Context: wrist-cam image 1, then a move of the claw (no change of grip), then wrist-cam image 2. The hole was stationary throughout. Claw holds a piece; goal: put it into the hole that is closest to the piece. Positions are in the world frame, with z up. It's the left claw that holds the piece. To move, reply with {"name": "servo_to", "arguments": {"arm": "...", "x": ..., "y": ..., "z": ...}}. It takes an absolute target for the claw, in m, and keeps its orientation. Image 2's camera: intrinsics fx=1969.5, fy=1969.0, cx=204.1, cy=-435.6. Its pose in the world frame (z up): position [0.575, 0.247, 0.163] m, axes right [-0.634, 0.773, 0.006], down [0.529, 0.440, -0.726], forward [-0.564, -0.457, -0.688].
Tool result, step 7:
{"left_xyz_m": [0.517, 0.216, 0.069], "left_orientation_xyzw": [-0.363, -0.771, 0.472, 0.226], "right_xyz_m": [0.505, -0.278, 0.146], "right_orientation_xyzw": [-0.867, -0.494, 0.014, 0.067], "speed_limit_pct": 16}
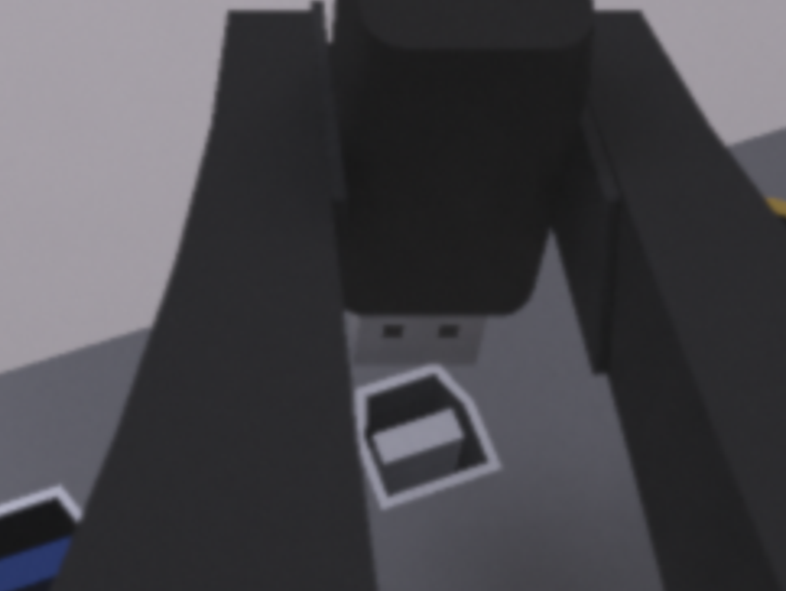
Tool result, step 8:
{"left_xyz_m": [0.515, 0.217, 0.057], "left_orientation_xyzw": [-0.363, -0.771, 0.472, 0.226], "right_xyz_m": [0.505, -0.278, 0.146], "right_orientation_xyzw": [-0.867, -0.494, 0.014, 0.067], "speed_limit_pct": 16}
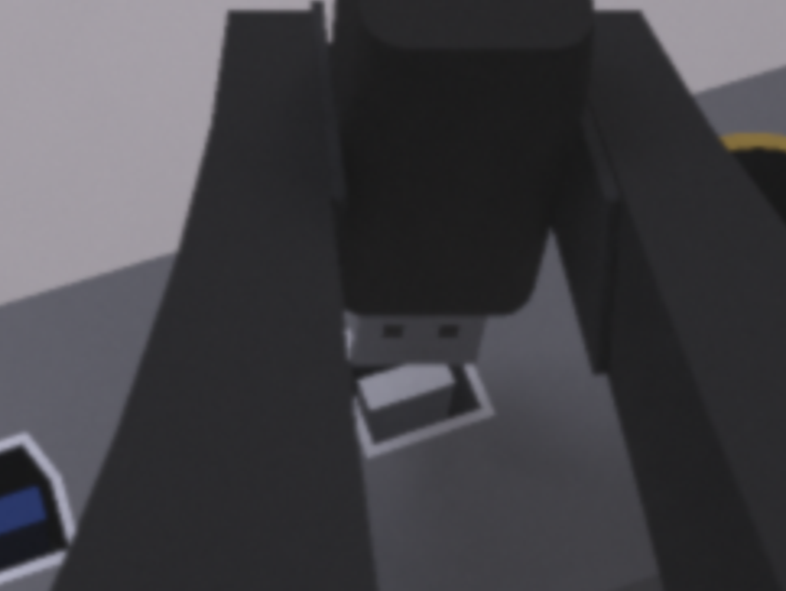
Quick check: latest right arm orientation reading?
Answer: [-0.867, -0.494, 0.014, 0.067]
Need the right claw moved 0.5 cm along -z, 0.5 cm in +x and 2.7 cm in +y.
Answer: {"name": "servo_to", "arguments": {"arm": "right", "x": 0.510, "y": -0.251, "z": 0.141}}
